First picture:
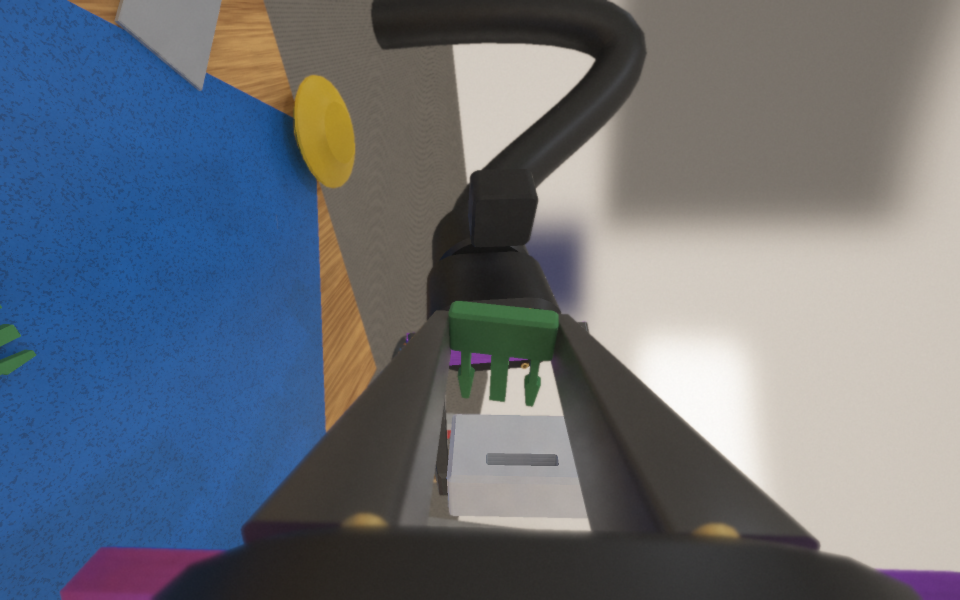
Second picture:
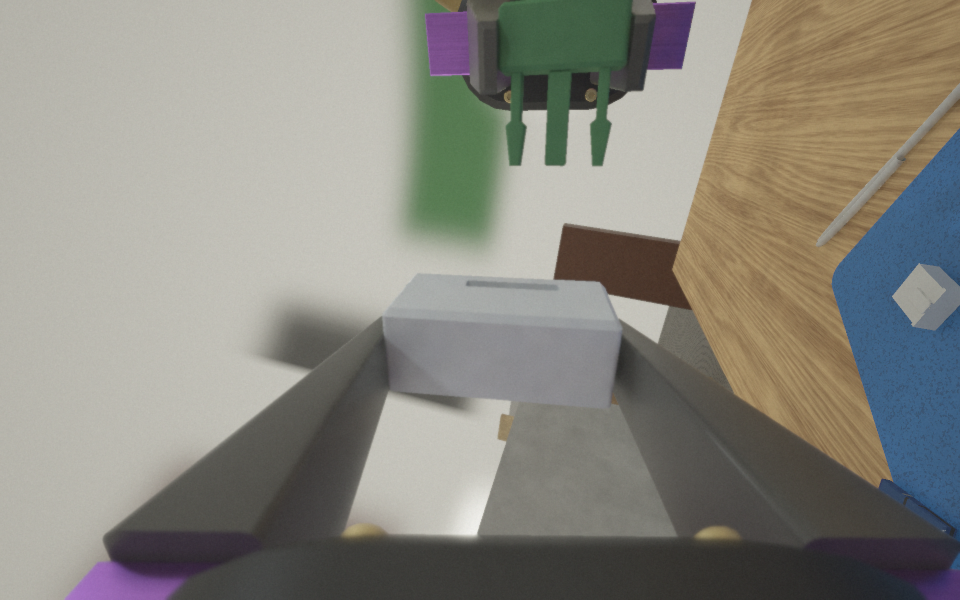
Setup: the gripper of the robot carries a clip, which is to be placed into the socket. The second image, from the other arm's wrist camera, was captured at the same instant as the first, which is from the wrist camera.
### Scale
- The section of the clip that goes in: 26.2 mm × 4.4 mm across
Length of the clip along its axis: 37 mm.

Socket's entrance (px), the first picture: [522, 459]
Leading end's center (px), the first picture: [497, 396]
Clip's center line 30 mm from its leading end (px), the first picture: [502, 329]
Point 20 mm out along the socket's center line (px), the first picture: [525, 424]
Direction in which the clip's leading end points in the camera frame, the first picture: [-0.02, 0.79, 0.61]
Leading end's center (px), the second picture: [555, 166]
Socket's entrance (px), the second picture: [511, 285]
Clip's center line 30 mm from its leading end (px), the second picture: [562, 33]
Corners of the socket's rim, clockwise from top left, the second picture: [467, 280], [557, 284], [558, 290], [464, 286]
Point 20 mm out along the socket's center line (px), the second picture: [514, 217]
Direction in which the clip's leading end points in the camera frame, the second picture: [0.00, 0.95, 0.31]
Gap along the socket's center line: 33.5 mm
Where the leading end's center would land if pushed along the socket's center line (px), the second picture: [546, 287]
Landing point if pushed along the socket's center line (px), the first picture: [495, 459]

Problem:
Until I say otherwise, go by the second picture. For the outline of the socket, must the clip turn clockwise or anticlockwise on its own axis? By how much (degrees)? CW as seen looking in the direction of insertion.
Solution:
Anticlockwise, 7.2°

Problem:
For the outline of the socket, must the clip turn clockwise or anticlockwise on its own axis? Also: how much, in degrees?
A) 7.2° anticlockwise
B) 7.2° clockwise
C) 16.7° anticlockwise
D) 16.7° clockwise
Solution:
A

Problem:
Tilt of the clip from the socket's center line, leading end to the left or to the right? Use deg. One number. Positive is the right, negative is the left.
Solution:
+0.9

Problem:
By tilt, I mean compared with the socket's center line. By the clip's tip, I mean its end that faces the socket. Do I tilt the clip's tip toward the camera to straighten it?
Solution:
No.

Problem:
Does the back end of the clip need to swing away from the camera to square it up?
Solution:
No

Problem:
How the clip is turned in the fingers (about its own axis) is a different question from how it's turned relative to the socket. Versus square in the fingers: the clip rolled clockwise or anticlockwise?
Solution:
Clockwise

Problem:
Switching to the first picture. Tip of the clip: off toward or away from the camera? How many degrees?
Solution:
Away, 3.9°

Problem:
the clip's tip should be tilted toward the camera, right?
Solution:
yes
